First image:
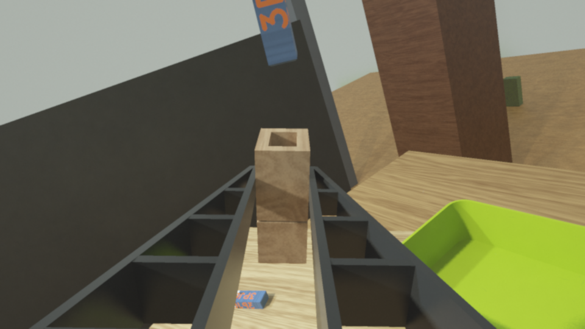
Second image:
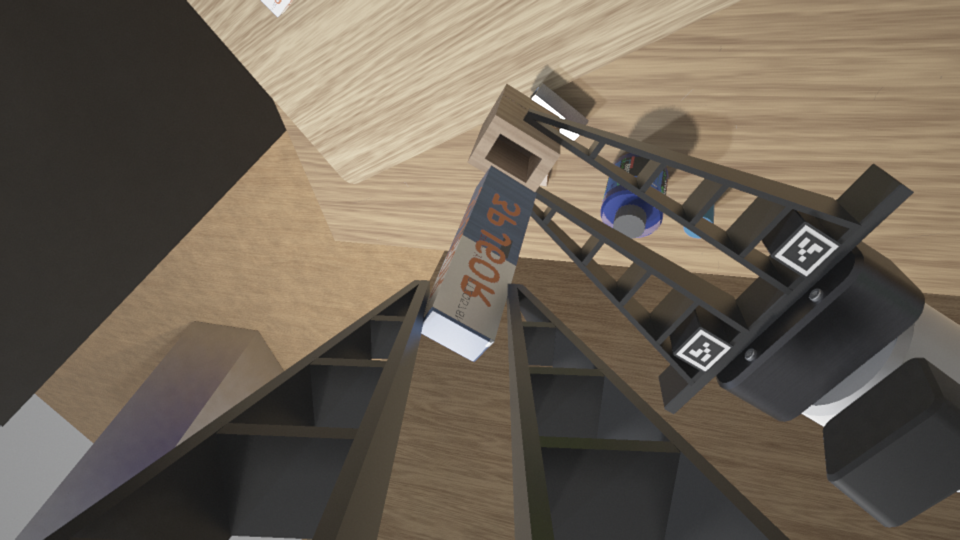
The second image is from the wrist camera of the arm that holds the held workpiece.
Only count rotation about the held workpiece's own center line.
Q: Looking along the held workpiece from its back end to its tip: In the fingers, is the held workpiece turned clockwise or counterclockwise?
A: Clockwise
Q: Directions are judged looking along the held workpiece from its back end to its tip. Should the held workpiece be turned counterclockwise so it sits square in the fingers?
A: Yes
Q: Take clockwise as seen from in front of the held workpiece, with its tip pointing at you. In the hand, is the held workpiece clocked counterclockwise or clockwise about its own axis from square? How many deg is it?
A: Counterclockwise, 27 degrees
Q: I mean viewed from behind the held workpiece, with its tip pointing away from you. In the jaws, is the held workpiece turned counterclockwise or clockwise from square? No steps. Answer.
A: Clockwise
